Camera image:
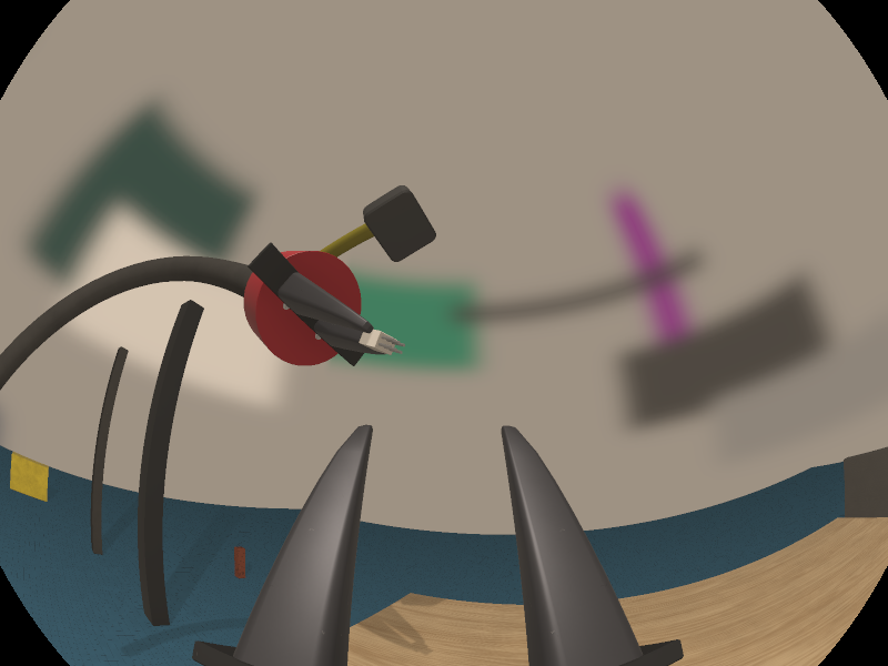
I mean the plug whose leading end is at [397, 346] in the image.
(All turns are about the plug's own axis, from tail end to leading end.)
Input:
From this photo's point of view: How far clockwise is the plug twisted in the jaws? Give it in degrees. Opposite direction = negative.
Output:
-16
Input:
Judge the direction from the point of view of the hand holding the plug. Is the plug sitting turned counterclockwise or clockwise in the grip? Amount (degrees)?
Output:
clockwise, 16°
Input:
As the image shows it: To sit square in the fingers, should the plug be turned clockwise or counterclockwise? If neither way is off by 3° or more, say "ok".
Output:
clockwise
